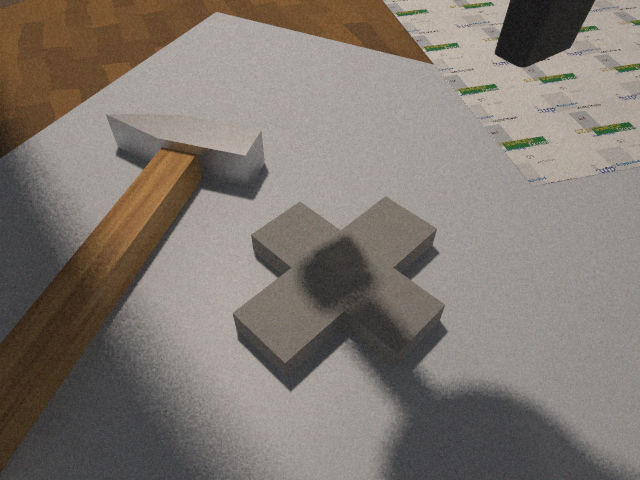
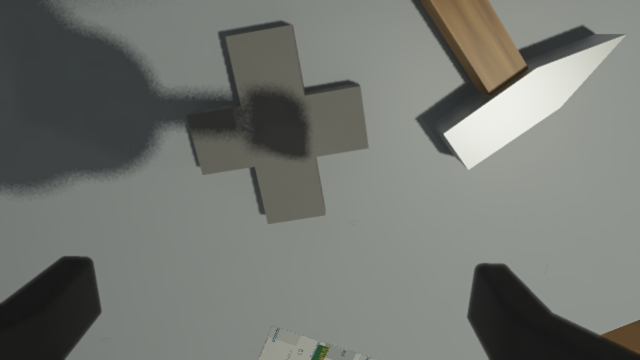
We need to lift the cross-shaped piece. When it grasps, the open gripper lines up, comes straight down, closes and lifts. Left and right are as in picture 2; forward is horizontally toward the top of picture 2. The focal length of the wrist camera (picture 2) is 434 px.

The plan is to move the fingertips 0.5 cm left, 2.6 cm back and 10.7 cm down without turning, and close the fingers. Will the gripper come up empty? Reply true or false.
false

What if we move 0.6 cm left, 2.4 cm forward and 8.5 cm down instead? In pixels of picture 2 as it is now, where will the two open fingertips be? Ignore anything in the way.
[173, 118] and [394, 123]
